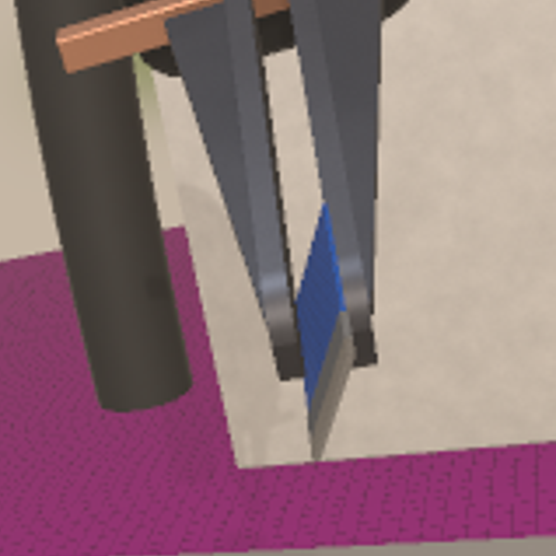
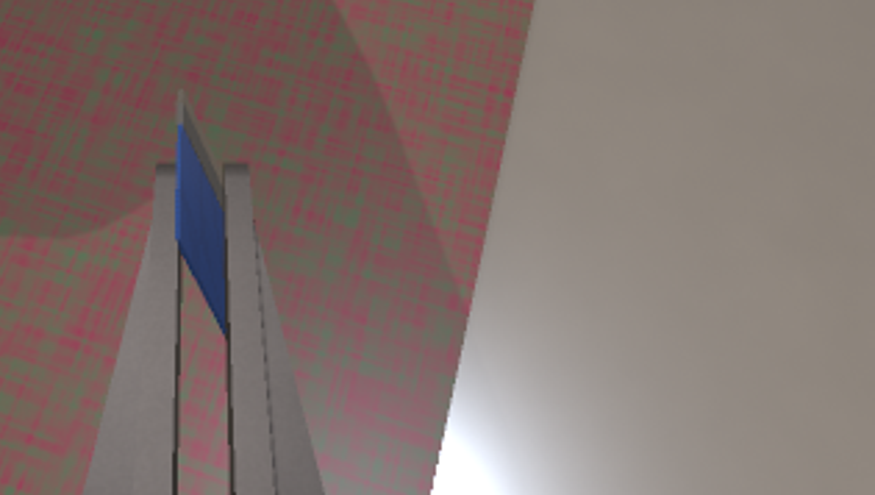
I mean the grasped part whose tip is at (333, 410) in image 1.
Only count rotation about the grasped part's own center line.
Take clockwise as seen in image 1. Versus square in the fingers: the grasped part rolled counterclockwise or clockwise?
Clockwise
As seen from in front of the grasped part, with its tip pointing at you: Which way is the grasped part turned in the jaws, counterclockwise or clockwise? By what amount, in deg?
Clockwise, 20°
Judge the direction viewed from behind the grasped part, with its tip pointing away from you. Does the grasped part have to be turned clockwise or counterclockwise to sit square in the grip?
Clockwise
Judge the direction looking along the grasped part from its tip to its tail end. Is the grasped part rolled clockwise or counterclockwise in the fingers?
Clockwise
